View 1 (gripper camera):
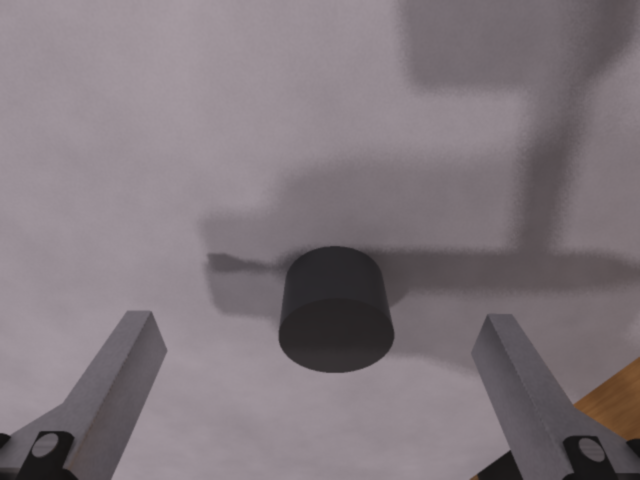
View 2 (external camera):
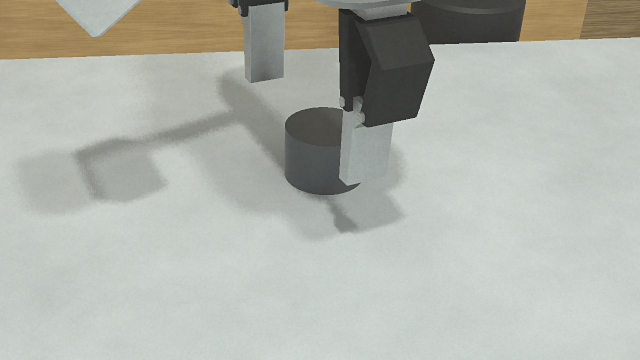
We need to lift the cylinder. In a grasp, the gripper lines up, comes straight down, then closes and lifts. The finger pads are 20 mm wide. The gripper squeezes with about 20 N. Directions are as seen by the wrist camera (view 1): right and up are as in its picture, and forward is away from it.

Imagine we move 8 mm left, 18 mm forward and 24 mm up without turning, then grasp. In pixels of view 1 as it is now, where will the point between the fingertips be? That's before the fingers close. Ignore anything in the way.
[298, 256]

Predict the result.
A finger catches its edge, and pushes it aside.

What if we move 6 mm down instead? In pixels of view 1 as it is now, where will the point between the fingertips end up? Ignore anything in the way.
[319, 353]

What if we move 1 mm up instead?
[319, 329]

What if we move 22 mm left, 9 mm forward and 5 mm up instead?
[257, 313]

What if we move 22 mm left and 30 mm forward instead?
[265, 314]

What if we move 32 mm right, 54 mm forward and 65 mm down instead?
[385, 439]

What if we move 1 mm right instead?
[322, 333]
